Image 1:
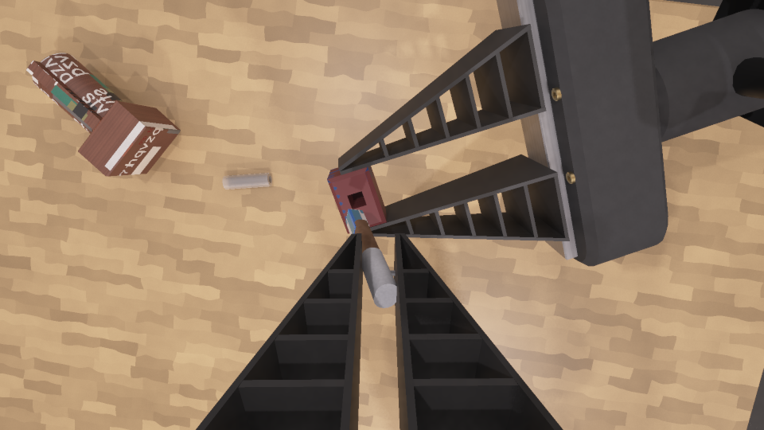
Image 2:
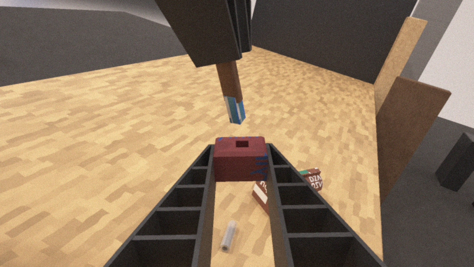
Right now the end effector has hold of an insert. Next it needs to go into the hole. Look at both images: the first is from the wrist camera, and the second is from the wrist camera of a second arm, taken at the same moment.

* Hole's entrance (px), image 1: (356, 200)
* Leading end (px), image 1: (353, 215)
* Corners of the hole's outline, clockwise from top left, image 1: (347, 195), (361, 191), (366, 205), (352, 209)
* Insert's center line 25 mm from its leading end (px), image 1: (367, 248)
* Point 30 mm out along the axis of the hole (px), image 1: (353, 229)
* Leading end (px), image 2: (238, 120)
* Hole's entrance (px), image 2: (242, 143)
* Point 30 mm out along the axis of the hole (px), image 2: (241, 83)
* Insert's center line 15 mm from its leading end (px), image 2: (232, 92)
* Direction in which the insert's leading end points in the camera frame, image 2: [0.17, 0.76, 0.63]
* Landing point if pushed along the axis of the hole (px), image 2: (238, 142)
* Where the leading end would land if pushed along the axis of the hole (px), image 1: (355, 205)

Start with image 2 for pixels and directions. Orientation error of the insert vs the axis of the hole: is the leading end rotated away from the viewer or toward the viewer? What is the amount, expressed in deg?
11° away

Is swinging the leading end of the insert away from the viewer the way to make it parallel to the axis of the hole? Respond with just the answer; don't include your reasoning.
No

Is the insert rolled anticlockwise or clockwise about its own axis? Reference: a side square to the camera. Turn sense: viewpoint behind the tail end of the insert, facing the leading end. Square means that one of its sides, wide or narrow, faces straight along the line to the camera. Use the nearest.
Clockwise

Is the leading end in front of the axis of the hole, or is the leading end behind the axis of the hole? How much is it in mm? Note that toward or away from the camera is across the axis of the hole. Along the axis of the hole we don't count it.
1 mm behind

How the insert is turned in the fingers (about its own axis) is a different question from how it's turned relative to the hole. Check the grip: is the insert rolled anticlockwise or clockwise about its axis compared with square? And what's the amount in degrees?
13° clockwise

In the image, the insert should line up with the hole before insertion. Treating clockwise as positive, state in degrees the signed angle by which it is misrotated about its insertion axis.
+30°

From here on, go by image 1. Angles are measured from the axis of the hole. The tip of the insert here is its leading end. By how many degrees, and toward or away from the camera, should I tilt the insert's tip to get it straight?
3 degrees, away from the camera.

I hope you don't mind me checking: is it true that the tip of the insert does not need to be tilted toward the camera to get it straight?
Yes
